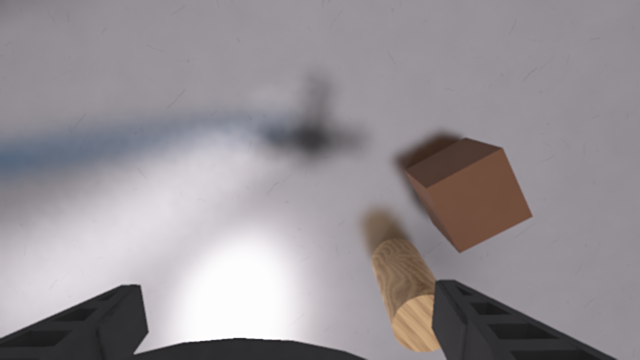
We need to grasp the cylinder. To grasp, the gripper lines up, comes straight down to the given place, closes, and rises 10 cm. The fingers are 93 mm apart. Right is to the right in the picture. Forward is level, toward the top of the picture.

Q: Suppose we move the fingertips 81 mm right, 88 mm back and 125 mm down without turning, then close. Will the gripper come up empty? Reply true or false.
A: false
